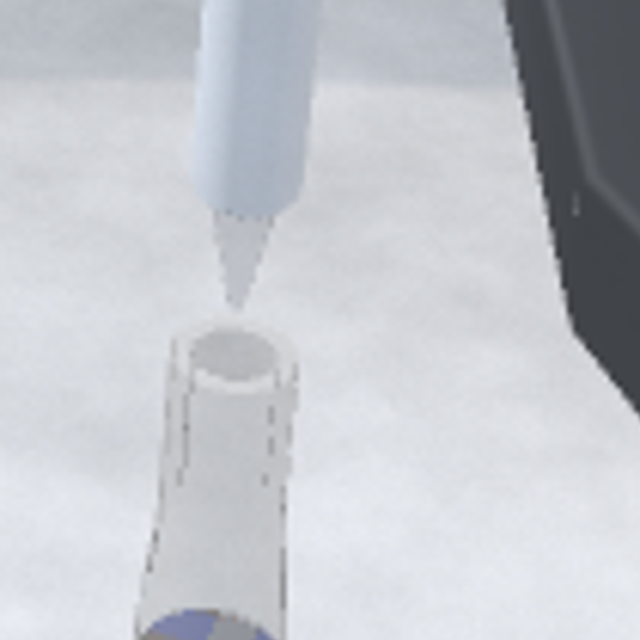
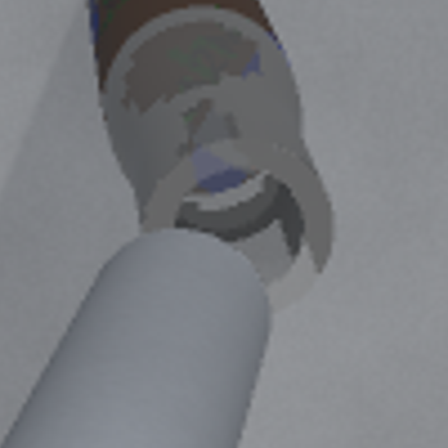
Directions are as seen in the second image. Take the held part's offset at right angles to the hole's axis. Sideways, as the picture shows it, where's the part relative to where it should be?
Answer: Too far left

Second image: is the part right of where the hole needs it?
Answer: no

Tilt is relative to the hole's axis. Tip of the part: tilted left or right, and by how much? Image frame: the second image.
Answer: Right by 9°

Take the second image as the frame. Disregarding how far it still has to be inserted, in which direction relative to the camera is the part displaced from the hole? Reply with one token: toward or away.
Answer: toward

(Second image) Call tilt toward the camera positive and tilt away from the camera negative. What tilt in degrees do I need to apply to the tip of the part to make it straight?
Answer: +5°

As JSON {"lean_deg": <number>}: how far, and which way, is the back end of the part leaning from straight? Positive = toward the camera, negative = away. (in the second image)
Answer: {"lean_deg": 5}
